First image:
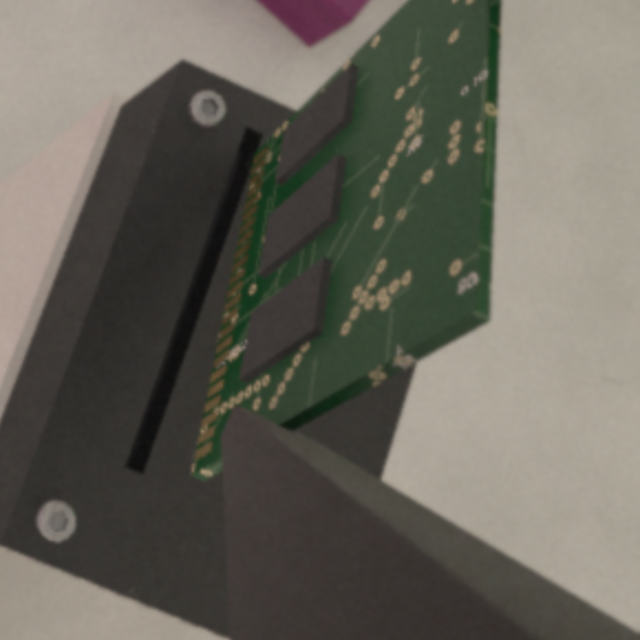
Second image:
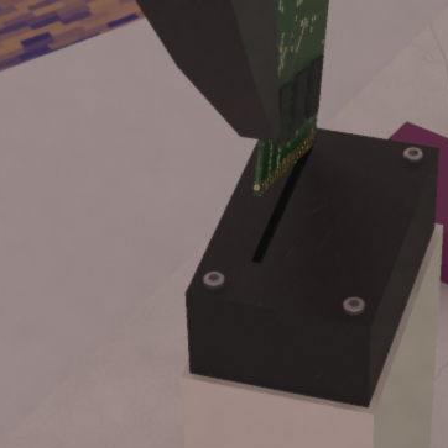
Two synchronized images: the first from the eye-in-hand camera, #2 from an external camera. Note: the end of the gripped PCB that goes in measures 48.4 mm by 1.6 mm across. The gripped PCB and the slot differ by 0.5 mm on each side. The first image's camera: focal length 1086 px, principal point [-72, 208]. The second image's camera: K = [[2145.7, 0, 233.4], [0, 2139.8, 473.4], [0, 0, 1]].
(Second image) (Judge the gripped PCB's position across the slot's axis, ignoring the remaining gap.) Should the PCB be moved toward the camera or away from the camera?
away from the camera
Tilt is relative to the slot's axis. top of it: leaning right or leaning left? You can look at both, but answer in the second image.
right
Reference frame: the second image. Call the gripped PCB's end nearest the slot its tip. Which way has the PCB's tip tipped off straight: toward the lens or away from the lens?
Toward the lens, by 21°.
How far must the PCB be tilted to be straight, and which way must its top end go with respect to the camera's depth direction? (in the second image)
21 degrees, top end toward the camera
